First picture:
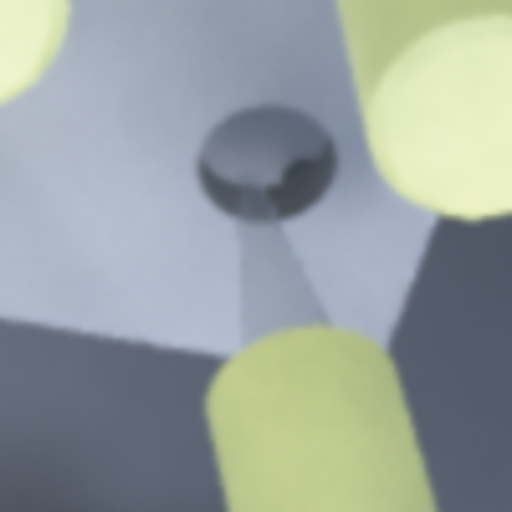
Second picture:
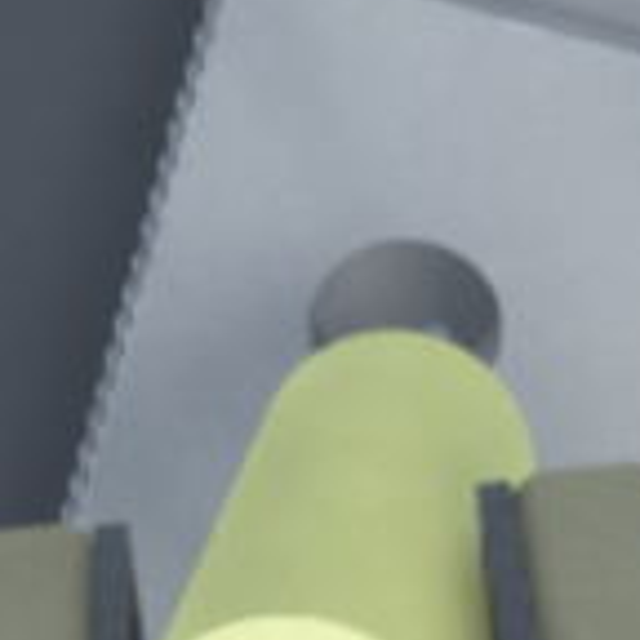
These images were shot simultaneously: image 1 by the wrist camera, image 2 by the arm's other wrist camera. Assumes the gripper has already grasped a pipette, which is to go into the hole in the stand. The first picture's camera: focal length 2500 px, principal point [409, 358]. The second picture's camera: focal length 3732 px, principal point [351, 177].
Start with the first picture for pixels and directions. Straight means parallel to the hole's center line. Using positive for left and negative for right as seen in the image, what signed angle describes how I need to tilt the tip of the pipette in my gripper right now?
-4°

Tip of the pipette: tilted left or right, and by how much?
Left by 4°

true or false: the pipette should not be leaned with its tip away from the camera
false

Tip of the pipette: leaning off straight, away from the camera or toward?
Toward

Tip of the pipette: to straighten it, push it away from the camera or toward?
Away

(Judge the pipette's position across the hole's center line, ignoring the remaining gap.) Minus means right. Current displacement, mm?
1.9 mm
